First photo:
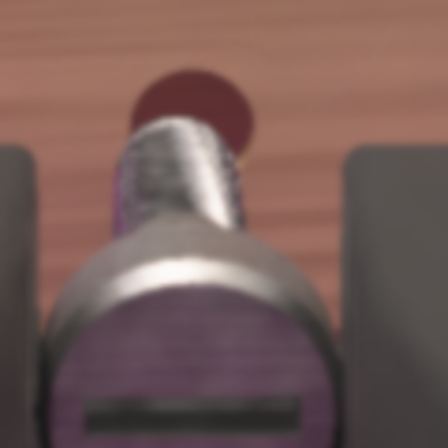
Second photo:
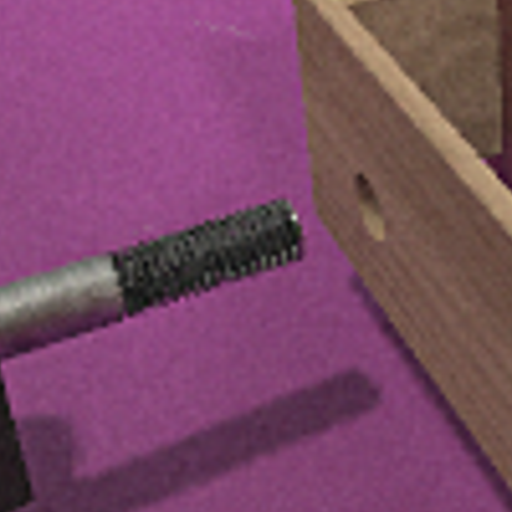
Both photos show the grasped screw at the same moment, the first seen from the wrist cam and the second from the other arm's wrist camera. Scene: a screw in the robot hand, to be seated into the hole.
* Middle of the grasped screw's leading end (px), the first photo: (176, 177)
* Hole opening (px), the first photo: (192, 130)
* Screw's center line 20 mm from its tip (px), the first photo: (182, 270)
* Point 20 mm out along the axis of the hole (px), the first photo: (195, 227)
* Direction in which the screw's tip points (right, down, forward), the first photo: [-0.02, -0.21, 0.98]
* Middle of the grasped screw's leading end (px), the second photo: (292, 228)
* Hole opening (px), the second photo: (369, 206)
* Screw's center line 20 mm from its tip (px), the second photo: (125, 283)
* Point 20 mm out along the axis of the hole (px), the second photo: (208, 263)
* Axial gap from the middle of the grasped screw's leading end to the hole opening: 9.4 mm
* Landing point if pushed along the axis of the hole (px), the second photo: (365, 203)
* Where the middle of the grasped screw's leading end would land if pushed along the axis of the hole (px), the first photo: (175, 134)
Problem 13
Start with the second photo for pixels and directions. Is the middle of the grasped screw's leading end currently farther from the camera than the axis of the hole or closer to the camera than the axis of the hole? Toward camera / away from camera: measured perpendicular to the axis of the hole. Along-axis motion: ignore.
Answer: Farther
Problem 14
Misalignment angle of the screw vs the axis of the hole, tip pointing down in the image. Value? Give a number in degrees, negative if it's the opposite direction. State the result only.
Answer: 1
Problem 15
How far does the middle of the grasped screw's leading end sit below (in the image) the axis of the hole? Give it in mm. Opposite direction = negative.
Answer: -0.6
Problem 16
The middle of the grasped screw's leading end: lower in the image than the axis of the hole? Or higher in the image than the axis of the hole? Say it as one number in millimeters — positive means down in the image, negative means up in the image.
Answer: -0.6
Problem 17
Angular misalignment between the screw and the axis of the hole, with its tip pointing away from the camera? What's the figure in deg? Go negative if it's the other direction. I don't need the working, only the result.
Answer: 2
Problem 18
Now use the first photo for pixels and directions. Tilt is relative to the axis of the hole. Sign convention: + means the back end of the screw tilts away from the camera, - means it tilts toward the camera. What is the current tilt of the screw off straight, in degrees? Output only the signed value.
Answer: -3
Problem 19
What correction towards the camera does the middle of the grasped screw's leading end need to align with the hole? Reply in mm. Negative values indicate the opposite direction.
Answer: 0.3
